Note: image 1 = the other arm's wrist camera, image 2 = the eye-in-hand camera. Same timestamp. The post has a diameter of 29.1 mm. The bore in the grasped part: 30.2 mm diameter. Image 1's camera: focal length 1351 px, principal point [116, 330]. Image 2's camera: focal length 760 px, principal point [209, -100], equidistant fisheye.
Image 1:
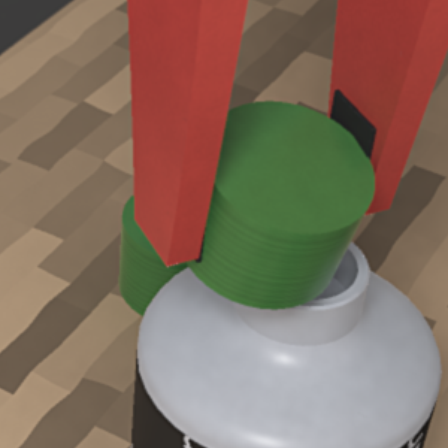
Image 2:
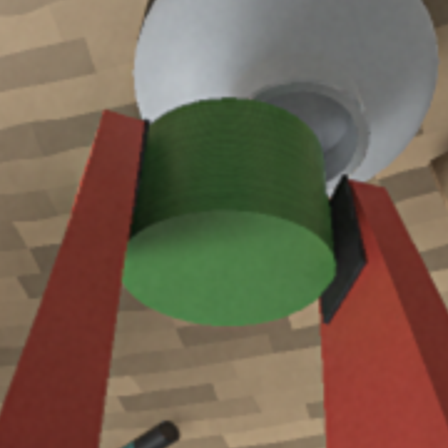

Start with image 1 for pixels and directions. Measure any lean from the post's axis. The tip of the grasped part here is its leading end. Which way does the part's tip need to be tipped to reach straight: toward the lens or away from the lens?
Toward the lens, by 9°.

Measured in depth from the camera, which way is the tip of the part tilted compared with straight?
Away from the camera
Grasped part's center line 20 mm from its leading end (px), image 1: [283, 180]
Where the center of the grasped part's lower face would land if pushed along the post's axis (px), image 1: [251, 283]

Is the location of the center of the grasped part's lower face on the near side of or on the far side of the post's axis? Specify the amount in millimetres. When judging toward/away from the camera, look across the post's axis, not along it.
Near side, 9.3 mm
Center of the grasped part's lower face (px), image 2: [228, 164]
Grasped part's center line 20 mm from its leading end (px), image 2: [226, 252]
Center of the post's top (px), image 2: [298, 143]

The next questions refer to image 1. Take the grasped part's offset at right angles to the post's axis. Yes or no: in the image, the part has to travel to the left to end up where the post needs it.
No

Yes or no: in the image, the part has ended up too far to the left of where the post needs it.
Yes

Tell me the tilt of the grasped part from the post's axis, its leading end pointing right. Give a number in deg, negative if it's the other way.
-10

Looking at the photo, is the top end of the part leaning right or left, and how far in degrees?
Right, 10°
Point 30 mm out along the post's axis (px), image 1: [322, 152]
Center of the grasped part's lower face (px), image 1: [256, 243]
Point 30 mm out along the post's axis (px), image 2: [312, 240]
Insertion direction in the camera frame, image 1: [-0.04, 0.72, 0.69]
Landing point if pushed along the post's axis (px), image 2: [228, 131]
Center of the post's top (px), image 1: [303, 263]
